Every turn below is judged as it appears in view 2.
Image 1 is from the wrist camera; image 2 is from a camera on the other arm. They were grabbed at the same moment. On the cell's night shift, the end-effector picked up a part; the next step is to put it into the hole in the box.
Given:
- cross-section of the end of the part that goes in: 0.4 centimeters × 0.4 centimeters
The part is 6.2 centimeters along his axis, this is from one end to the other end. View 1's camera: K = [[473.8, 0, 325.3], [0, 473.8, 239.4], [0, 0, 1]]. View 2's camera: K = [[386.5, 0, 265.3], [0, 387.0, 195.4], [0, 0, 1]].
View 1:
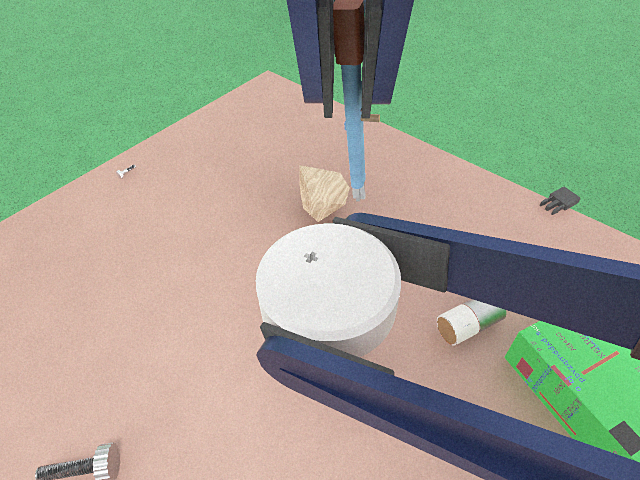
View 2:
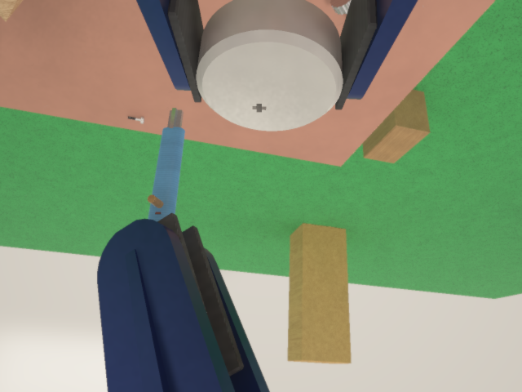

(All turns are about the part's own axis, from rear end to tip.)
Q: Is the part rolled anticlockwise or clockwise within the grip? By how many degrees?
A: 13.2° clockwise
